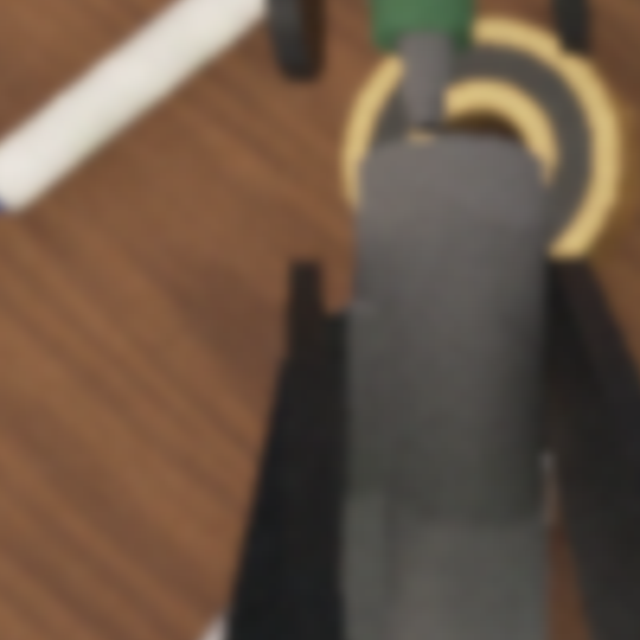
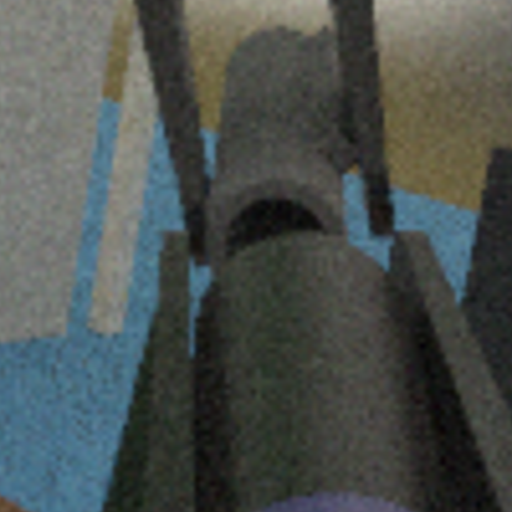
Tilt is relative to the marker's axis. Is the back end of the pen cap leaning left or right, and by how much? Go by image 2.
Right, 2.0°
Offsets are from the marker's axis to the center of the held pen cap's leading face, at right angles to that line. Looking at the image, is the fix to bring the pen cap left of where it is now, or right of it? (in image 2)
The fix is to bring it right.
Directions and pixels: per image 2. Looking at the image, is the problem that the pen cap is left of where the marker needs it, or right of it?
It's left of it.
